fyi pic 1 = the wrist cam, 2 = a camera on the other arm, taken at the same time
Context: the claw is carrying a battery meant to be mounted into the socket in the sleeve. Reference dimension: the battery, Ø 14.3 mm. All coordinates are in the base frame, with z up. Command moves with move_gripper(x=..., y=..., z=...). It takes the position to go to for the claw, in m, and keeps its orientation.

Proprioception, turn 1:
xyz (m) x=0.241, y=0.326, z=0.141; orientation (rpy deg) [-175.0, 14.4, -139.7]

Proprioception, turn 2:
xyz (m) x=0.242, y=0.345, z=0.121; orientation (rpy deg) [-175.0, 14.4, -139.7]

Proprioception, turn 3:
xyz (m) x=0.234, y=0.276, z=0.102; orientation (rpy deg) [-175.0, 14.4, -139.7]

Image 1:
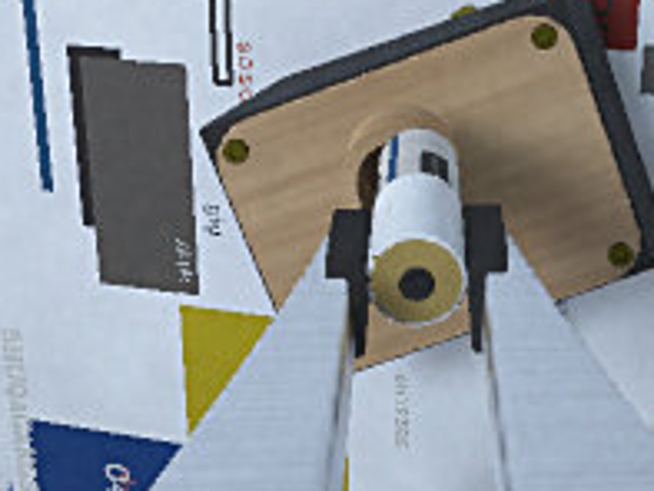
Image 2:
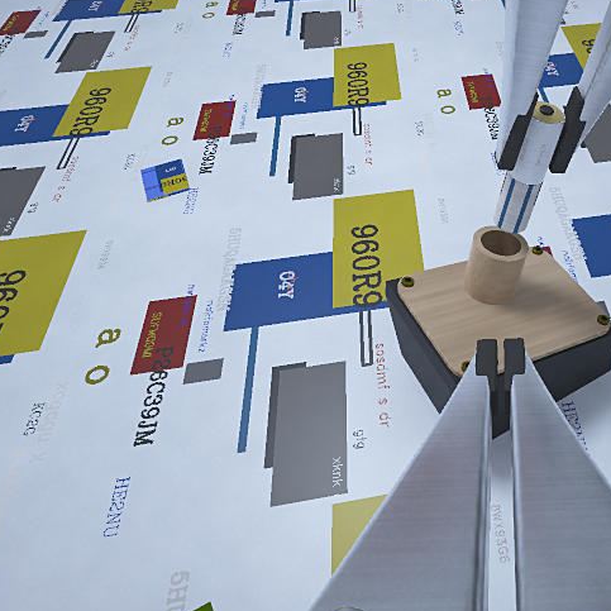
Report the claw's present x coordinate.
0.234 m
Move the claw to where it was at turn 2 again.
move_gripper(x=0.242, y=0.345, z=0.121)
